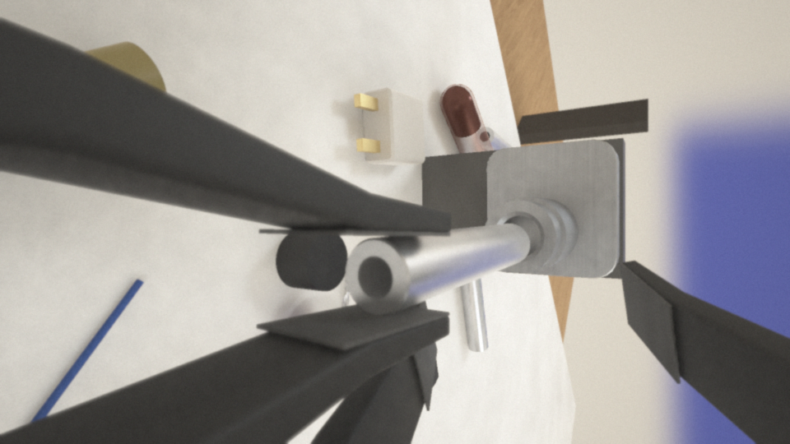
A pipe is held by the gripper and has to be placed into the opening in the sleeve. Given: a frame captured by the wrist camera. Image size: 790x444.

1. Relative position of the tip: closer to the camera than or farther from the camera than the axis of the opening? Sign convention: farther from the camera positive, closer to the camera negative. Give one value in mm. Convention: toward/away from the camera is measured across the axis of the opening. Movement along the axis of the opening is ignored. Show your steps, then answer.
Tip at (509,243), opening at (518,236)
Gap along the axis ≈ 10.5 mm
Pushed straight in, it lands at (516,242)
Its miss has a component of 3.2 px farther from the camera
Scale that way ≈ 2.21 px/mm
Offset = 3.2 / 2.21 = 1.4 mm
=> 1.4
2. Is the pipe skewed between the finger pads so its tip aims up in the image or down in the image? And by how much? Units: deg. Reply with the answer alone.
up, 3 deg
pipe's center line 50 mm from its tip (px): (462,255)
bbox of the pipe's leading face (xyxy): [489, 223, 529, 264]
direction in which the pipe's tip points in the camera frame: [0.52, -0.03, 0.85]
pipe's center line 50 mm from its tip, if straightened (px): (462,255)
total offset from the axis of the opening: 2.7 mm
